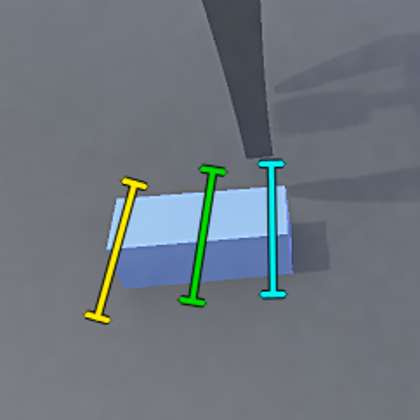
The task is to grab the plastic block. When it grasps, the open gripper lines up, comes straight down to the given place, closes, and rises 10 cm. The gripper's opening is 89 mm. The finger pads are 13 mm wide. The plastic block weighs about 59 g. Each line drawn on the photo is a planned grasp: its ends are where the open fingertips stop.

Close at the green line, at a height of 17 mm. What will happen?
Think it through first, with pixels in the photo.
Open fingertips: (213, 170) and (192, 301)
Way in: clear.
The fingers overlap it by 8 mm from their tips.
Width at the pads: 34 mm
Once gripped, the pads press on it head-on.
Weight: about 59 g
Center of mass: (205, 236), 1 mm horizontally from the middle of where it's gripped
The pads can hold that.
Answer: It's held firmly, and lifts cleanly.
